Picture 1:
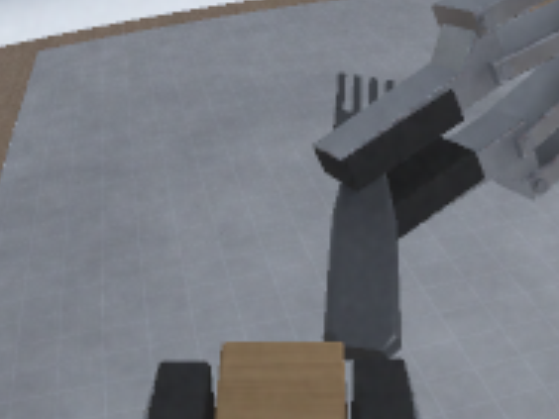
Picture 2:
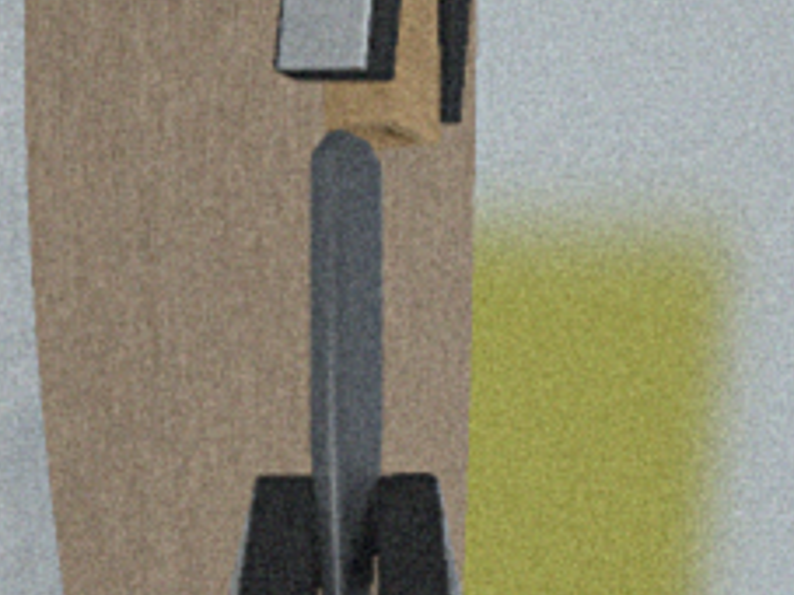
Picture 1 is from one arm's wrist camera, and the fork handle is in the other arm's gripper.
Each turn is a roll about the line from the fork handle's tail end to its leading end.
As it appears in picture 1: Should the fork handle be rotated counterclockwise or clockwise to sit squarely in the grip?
Counterclockwise
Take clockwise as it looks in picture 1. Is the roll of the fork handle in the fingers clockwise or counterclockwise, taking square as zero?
Clockwise
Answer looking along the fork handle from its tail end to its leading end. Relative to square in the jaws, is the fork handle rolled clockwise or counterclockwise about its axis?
Counterclockwise
